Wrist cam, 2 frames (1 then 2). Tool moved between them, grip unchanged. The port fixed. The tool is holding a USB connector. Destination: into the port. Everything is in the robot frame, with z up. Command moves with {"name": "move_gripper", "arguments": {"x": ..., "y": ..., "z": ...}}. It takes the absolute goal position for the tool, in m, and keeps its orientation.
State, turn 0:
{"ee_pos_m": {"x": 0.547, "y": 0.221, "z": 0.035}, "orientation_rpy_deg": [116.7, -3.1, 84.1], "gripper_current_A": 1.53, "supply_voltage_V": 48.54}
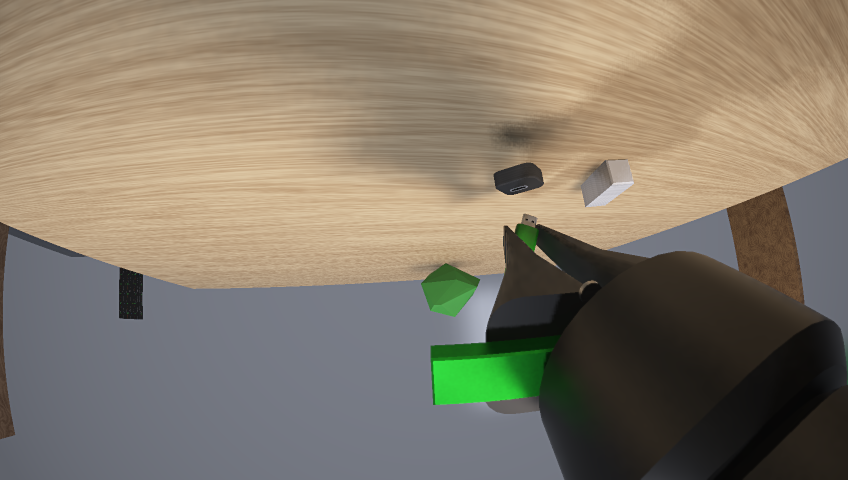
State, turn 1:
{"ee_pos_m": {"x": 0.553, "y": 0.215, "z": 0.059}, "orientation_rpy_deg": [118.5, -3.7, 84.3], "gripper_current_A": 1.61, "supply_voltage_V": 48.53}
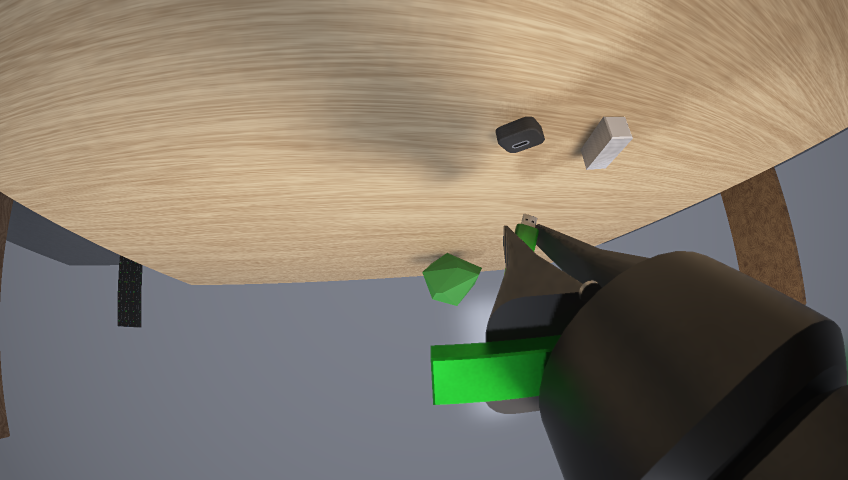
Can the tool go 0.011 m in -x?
{"name": "move_gripper", "arguments": {"x": 0.542, "y": 0.215, "z": 0.059}}
